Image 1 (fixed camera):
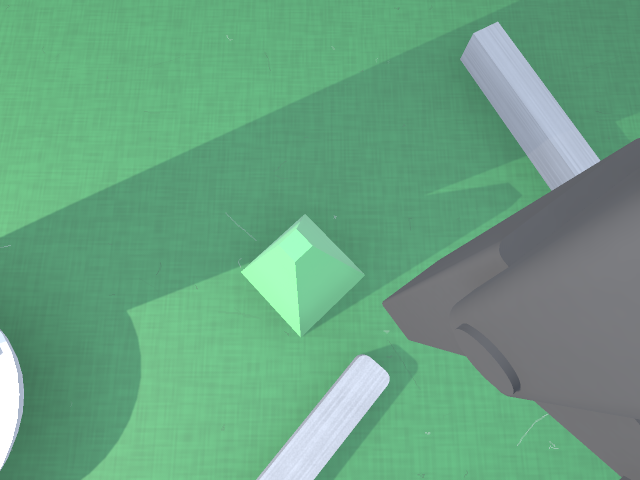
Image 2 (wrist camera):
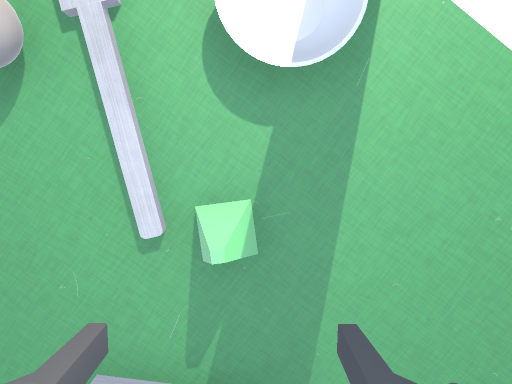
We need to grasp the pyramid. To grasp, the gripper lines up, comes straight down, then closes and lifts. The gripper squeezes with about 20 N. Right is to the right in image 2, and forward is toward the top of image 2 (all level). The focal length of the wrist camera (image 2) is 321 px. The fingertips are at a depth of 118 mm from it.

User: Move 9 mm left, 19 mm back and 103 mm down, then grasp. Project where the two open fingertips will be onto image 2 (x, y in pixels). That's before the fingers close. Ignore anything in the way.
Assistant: (162, 280) and (284, 281)

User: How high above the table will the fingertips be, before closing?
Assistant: 47 mm

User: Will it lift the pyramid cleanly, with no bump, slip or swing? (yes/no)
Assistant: no

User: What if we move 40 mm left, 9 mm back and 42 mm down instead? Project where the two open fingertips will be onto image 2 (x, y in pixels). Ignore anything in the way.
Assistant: (66, 308) and (235, 309)

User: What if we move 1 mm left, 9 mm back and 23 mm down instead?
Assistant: (129, 328) and (320, 329)

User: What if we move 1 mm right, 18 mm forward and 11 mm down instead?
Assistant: (121, 279) and (334, 281)
